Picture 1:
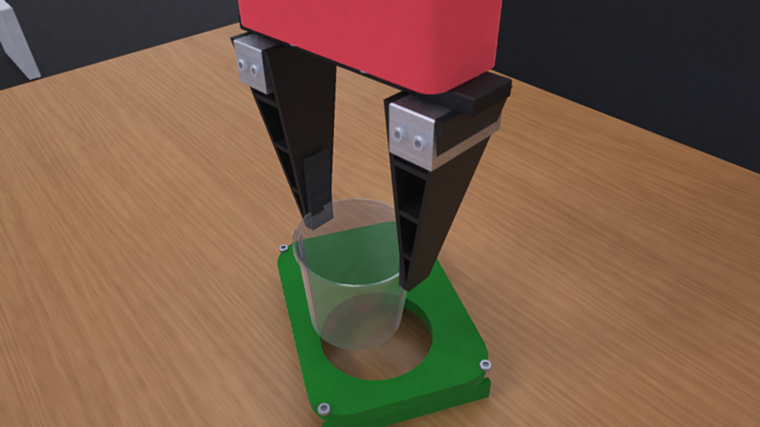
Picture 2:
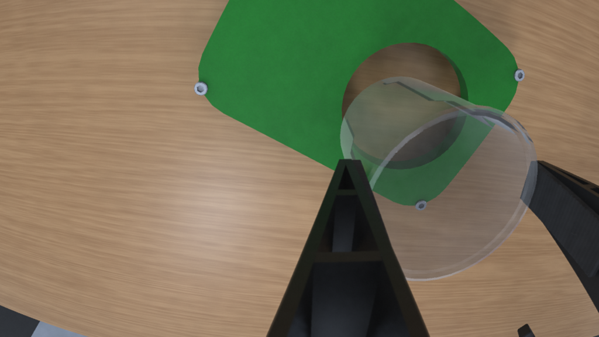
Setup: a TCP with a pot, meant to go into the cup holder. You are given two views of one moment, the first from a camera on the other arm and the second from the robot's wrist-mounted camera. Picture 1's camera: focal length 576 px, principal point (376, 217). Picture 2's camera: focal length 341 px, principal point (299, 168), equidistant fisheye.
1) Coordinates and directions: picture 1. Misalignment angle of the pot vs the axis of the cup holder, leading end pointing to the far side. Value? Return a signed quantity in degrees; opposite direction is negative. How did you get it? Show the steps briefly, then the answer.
If it were straight, the pot would be seen about 43° from end-on
It's seen about 39° from end-on
Its tail end leans 43 - 39 = 4° to the near side, so its leading end points to the far side
Final answer: 4
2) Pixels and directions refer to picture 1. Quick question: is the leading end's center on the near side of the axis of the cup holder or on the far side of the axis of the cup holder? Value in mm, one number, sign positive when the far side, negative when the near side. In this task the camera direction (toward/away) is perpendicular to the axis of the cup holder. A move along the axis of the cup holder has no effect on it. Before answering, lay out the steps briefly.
Picture 1: leading end at (356, 312), cup holder at (376, 332)
Picture 2: leading end at (396, 132), cup holder at (408, 109)
Let g be the gap along the axis, d the offset away from picture 1's camera, and s the offset to the right in picture 1
s ≈ -9.1 mm
In picture 1 it looks 10.2 mm out along the axis: 0.65 g + 0.76 d + 0.02 s = 10.2
In picture 2 it looks 3.4 mm out along the axis: 0.43 g - 0.9 d - 0.01 s = 3.4
Solving: g = 13.0 mm, d = 2.5 mm
Final answer: 2.5
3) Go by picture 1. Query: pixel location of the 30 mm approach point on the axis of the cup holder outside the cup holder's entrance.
(374, 289)
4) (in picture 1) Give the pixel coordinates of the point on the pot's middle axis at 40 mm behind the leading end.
(356, 253)
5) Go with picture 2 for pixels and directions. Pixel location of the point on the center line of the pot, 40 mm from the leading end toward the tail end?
(443, 189)
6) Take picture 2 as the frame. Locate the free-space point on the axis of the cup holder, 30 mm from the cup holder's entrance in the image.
(434, 139)
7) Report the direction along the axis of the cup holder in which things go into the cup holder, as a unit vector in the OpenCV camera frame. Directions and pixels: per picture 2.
[0.00, -0.47, 0.88]
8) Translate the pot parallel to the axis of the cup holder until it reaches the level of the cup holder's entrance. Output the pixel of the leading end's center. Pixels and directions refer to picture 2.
(388, 120)
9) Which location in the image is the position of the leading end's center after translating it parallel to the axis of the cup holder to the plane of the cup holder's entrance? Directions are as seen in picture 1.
(357, 330)
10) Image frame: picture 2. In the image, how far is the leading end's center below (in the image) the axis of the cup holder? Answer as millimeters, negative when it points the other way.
5.0
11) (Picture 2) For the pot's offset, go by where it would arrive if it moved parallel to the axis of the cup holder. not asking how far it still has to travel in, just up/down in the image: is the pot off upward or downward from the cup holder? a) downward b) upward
a
